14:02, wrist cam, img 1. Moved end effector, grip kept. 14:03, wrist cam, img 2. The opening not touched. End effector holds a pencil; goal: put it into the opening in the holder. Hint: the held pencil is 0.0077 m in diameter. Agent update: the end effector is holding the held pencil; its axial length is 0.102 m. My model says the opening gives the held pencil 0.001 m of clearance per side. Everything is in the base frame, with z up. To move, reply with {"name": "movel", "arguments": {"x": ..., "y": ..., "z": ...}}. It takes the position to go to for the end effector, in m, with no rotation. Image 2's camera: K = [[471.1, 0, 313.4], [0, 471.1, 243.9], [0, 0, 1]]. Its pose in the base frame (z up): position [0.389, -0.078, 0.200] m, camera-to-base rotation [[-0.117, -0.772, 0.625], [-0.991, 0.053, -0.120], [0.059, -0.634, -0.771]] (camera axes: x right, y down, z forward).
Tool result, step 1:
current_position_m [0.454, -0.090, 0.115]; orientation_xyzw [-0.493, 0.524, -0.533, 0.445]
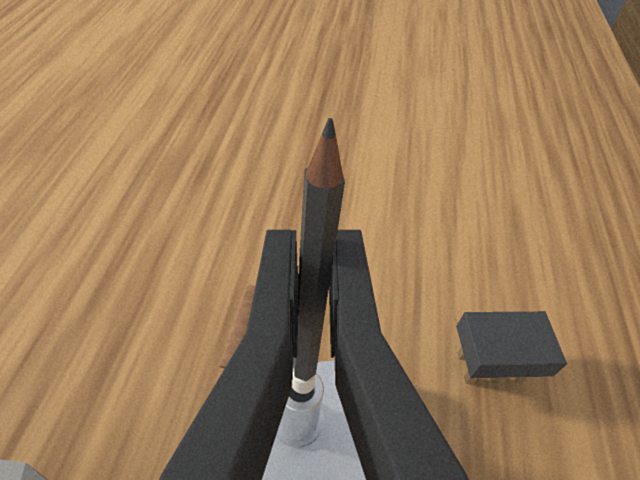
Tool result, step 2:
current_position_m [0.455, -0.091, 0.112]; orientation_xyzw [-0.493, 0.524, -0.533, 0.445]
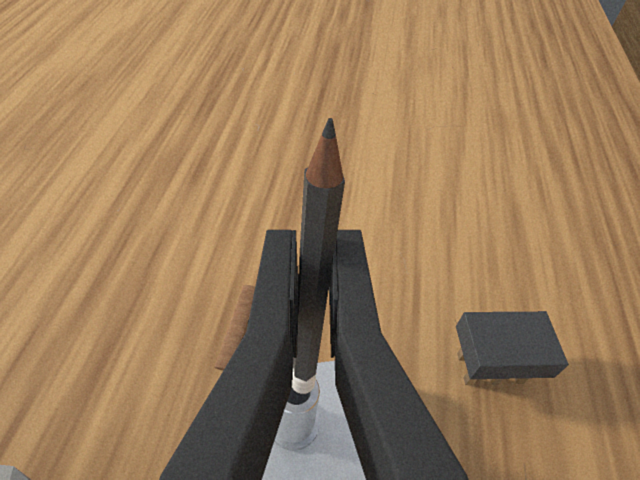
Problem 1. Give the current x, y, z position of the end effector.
[0.455, -0.091, 0.112]

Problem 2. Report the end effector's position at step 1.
[0.454, -0.090, 0.115]
